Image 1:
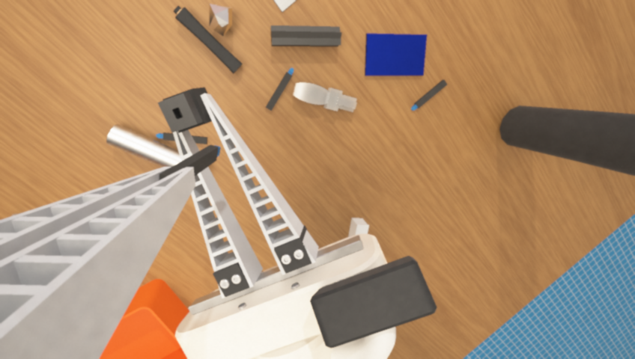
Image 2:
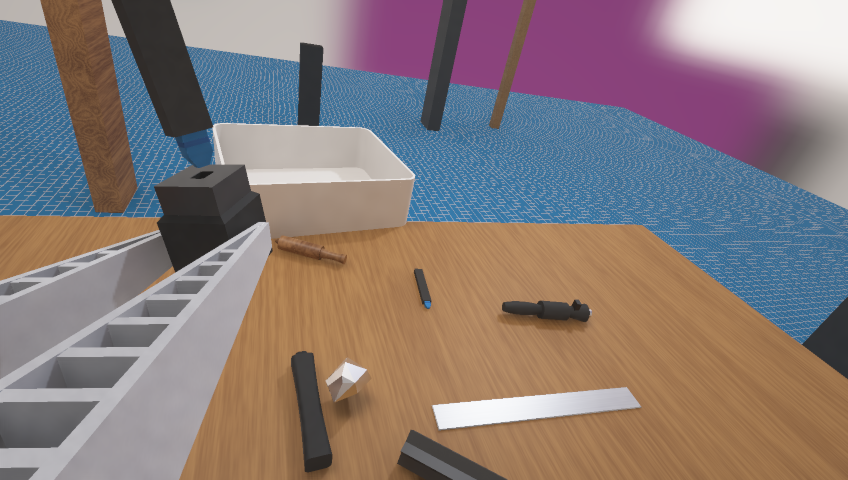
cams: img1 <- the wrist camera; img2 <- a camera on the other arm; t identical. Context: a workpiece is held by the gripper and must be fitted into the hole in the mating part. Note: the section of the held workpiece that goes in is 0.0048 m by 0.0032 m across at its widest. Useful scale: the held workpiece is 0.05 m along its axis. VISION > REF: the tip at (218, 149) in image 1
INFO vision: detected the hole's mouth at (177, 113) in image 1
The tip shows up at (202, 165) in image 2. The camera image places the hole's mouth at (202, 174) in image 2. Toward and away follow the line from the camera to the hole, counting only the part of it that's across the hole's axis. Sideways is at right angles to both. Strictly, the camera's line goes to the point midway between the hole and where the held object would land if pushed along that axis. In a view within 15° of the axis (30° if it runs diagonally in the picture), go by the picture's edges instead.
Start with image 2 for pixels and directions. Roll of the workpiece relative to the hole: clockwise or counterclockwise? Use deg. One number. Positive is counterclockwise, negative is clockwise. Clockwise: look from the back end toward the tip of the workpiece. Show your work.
Across its tip, its midline runs from (196, 167) to (208, 164)
Matched to the hole, that would run from (199, 167) to (205, 164)
So it's rolled about 33° clockwise
Answer: -33
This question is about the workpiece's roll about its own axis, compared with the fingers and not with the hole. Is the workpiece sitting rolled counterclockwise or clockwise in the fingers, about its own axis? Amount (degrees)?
14° clockwise
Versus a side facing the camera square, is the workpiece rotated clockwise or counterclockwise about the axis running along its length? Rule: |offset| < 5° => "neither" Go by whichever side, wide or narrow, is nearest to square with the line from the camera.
counterclockwise
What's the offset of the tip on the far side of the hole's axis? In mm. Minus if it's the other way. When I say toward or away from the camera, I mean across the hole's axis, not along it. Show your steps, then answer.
Image 2: tip at (202, 165), hole at (202, 174)
Image 1: tip at (218, 149), hole at (177, 113)
Let g be the gap along the axis, d the offset away from image 2's camera, and s the offset to the right in image 2
s ≈ 0.6 mm
In image 2 it looks 1.6 mm out along the axis: 0.96 g + 0.29 d = 1.6
In image 1 it looks 21.9 mm across the axis (down is positive): -0.77 d - 0.63 s = 21.9
Solving: g = 10.4 mm, d = -28.9 mm
Answer: -28.9
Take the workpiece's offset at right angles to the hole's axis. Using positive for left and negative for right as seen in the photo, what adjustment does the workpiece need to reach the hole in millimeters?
+0.6 mm
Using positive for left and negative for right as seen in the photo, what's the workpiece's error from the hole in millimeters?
-0.6 mm
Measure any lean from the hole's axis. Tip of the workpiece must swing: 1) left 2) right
1
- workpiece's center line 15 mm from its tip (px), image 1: (206, 157)
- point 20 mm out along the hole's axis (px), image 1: (158, 118)
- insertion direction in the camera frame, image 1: [0.02, -0.32, 0.95]
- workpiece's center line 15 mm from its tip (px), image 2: (172, 84)
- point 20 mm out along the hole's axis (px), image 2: (178, 94)
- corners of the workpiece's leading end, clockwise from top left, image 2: (195, 167), (206, 163), (210, 164), (198, 168)
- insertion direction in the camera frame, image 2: [0.02, 0.87, 0.48]
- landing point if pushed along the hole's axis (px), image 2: (217, 214)
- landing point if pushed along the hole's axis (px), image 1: (225, 144)
